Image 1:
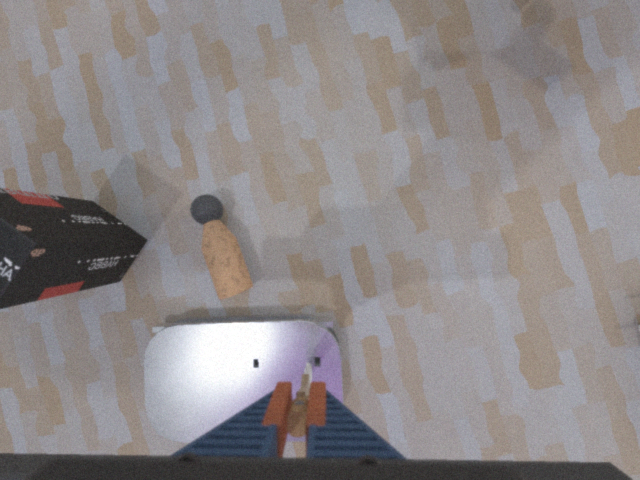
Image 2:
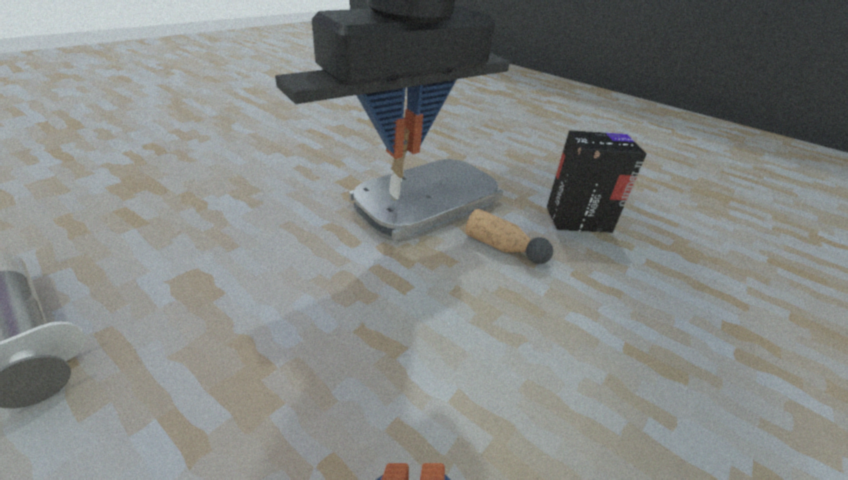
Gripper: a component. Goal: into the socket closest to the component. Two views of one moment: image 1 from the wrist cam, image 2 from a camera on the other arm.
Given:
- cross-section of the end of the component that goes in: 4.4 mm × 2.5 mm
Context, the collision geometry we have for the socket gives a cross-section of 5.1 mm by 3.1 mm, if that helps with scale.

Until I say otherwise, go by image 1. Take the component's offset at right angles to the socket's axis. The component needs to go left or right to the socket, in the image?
Right

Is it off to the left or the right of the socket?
left

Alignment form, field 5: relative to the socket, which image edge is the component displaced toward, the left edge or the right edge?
Left edge

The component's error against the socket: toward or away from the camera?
Away

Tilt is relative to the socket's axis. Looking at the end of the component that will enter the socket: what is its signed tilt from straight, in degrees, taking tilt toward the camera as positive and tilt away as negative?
-10.1°

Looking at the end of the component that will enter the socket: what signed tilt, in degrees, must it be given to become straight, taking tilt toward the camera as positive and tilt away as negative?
10.1°
